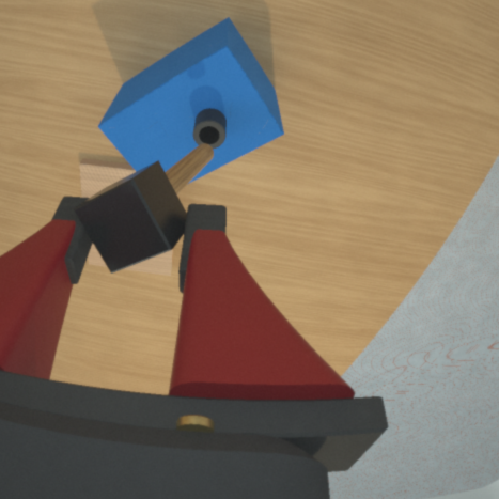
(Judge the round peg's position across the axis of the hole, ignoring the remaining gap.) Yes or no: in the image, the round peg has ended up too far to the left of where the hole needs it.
Yes

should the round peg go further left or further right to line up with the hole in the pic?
further right

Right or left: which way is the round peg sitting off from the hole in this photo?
left

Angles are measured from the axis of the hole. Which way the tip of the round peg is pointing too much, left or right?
It points too much to the right.

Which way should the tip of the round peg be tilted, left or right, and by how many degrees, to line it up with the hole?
Left, 12 degrees

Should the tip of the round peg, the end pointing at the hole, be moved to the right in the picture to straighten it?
No

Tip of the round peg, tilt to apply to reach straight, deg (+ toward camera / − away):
17°

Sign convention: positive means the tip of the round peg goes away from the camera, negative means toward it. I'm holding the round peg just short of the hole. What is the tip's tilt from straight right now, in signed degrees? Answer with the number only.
17
